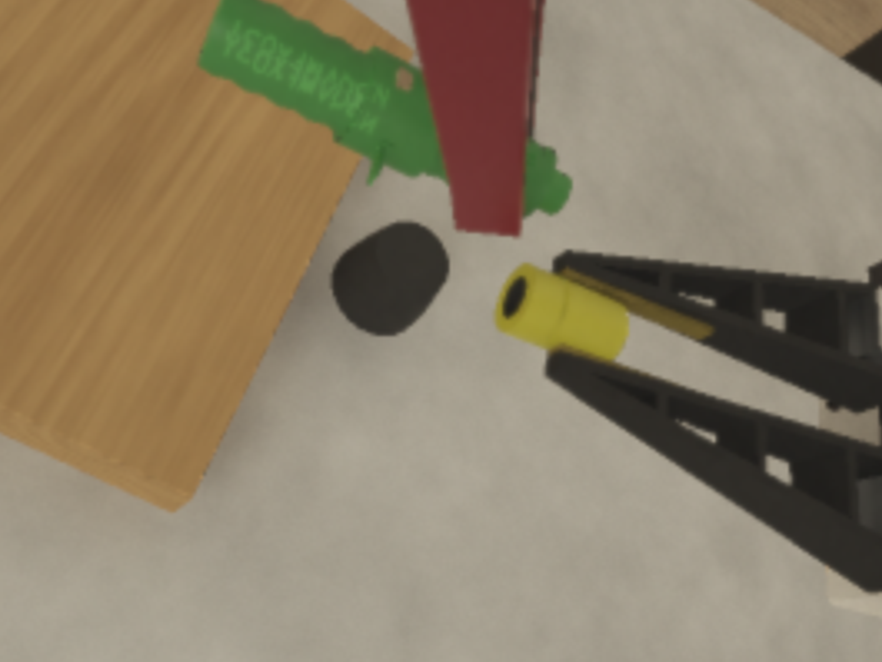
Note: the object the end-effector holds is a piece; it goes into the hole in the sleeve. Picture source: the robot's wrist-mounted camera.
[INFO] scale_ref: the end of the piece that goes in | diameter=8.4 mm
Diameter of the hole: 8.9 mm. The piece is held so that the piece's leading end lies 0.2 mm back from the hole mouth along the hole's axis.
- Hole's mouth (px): [514, 297]
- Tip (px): [560, 195]
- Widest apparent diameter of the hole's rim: 45 px
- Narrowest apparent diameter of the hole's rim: 19 px
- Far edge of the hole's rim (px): [506, 292]
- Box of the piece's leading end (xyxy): [548, 176, 572, 215]
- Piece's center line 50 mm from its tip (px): [318, 76]
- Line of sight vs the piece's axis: 65 degrees
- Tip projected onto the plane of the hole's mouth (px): [560, 196]
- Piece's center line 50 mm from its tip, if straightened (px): [319, 76]
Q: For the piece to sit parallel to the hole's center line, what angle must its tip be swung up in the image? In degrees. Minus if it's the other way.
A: 0
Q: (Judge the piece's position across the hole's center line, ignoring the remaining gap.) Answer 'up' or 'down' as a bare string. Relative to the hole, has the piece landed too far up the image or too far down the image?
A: up
